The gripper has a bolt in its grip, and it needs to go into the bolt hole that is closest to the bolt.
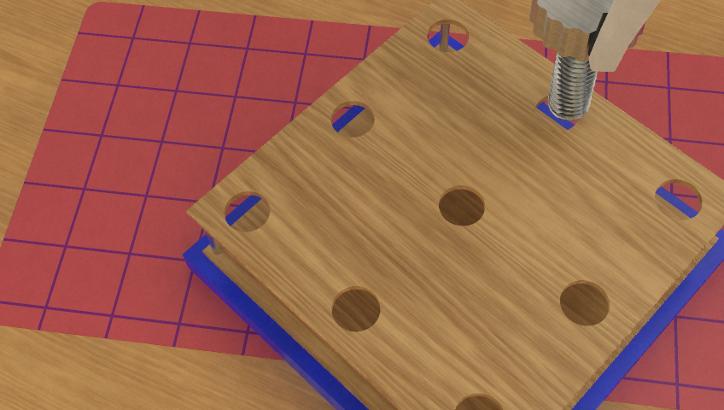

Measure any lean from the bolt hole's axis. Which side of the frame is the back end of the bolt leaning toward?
Left
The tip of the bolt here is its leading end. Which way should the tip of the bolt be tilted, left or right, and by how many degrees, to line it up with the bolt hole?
Left, 3 degrees
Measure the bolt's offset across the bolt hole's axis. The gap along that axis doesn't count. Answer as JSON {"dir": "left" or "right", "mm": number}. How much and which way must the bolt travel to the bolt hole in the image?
{"dir": "left", "mm": 4.1}
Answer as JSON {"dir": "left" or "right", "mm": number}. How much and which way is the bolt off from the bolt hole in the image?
{"dir": "right", "mm": 4.1}
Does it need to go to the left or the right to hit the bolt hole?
left
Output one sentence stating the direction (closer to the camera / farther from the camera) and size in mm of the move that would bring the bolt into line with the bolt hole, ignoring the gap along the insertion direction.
Move it 2.7 mm closer to the camera.
